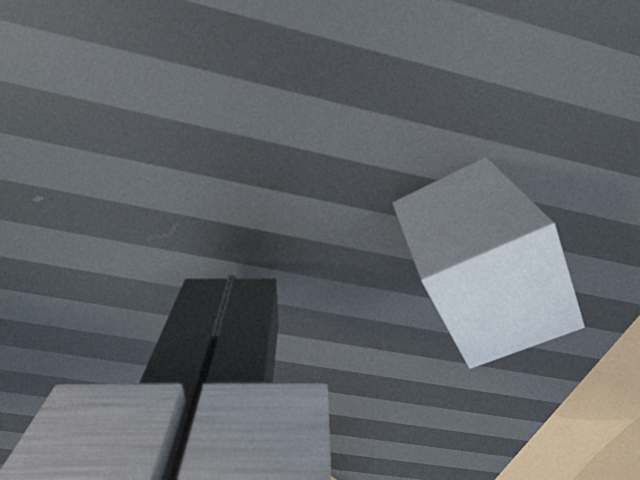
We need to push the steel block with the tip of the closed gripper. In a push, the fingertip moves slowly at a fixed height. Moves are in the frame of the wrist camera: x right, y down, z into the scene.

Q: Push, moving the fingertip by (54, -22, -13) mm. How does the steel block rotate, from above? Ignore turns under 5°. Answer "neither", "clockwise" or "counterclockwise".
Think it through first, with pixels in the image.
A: The push goes from (234, 298) to (468, 207).
In the image, it goes mostly right.
The center of mass is at (478, 258). Projected to the push's height, it's at (467, 241).
The push's line passes above the center of mass.
Pushing right, above the center of mass, turns it clockwise.
Answer: clockwise

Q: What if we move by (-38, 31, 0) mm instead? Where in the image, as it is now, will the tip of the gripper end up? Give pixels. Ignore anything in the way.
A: (82, 424)

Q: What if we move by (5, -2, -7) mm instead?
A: (247, 295)
